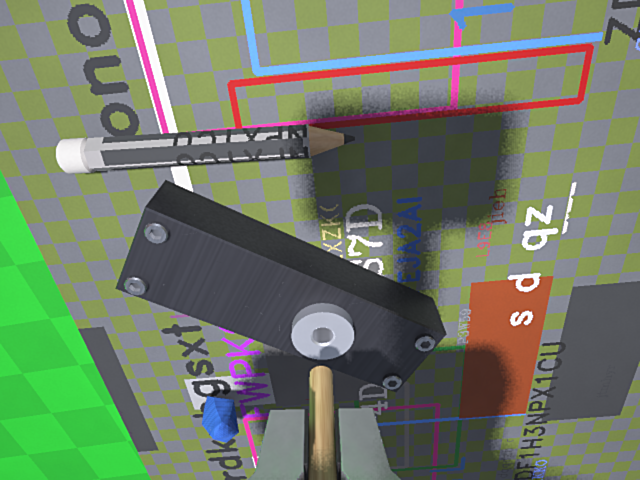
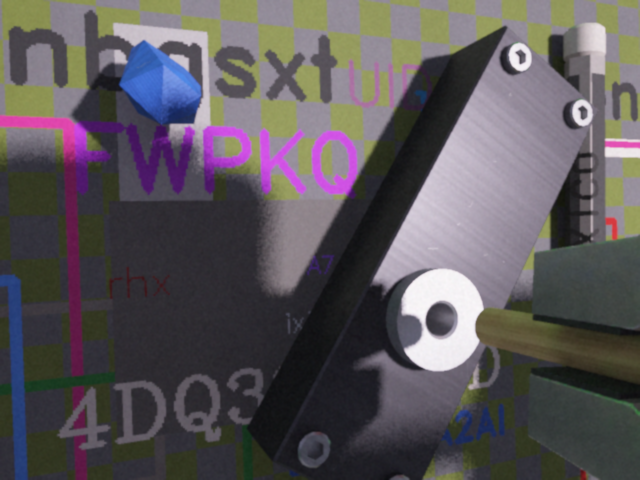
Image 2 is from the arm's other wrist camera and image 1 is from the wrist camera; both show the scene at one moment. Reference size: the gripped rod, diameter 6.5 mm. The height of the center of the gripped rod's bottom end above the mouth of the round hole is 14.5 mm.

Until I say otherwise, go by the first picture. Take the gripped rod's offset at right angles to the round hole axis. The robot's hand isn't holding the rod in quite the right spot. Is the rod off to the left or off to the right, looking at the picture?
It's off to the left.
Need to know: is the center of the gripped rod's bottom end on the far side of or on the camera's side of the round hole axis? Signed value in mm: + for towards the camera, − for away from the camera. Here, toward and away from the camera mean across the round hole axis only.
0
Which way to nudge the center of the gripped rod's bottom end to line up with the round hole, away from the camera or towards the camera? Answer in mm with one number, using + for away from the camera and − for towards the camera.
0
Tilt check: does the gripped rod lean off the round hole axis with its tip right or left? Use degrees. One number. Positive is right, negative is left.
0
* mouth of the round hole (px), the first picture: [322, 336]
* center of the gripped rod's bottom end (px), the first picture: [320, 372]
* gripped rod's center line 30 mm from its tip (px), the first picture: [322, 470]
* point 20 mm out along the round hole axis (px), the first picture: [324, 386]
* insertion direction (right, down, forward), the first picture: [-0.02, -0.50, 0.87]
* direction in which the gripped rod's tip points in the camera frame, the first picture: [-0.02, -0.50, 0.87]
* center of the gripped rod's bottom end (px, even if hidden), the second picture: [487, 325]
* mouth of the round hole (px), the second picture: [441, 319]
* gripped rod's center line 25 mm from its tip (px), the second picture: [608, 351]
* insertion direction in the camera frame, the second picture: [-0.36, 0.01, 0.93]
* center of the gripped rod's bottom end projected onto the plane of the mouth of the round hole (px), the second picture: [440, 315]
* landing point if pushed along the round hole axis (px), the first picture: [320, 337]
